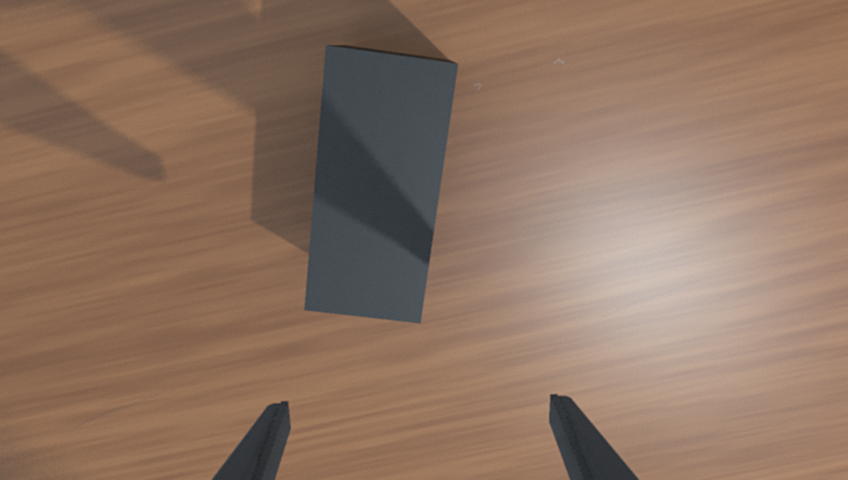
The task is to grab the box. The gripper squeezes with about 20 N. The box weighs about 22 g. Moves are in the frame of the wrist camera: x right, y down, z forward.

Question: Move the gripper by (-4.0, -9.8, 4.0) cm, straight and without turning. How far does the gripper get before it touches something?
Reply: About 7.5 cm

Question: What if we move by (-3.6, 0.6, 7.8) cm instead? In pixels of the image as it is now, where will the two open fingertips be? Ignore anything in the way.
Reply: (234, 364) and (396, 360)

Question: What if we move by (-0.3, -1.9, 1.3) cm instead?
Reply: (288, 316) and (524, 310)

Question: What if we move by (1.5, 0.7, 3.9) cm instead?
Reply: (376, 397) and (574, 392)

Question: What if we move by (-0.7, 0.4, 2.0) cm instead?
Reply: (278, 407) and (503, 401)
